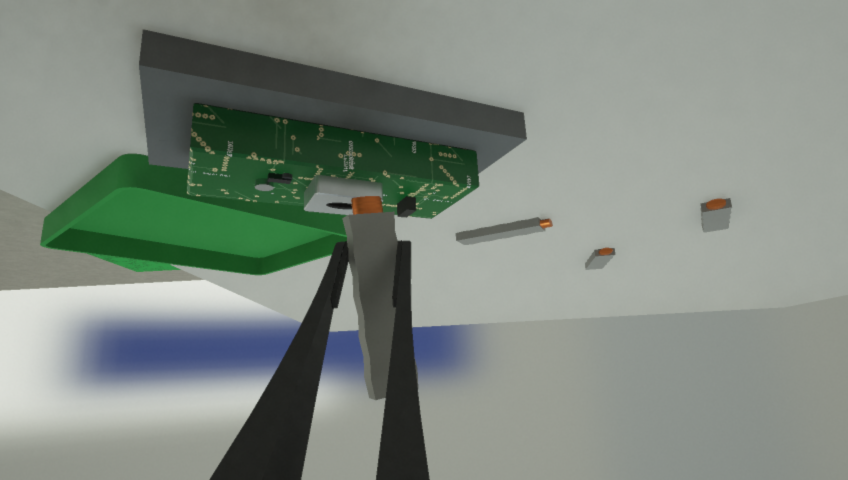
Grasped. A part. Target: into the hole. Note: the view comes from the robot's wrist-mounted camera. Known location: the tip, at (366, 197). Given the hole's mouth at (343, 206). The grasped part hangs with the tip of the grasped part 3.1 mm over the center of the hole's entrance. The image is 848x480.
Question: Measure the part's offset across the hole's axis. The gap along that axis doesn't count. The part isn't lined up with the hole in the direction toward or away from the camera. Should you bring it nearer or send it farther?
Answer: Farther
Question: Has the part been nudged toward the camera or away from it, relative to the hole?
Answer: Toward it
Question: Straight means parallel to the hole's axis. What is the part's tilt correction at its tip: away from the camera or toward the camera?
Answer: The tip needs 9° away from the camera.
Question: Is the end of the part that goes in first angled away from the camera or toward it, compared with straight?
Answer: toward
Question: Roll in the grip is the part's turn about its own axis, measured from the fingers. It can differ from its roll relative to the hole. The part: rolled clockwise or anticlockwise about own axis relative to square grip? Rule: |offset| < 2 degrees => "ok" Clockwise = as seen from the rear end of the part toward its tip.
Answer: Clockwise
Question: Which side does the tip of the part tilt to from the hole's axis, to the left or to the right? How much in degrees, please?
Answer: Left, 7 degrees
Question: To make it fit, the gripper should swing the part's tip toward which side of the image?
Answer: Right
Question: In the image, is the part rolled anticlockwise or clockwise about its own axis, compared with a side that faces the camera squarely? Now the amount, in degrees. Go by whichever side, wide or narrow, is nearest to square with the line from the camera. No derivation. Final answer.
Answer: Clockwise, 23 degrees
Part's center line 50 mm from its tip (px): (387, 345)
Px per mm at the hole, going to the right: 2.7
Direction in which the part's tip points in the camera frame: [-0.15, -0.98, 0.09]
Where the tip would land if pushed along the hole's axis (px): (365, 189)
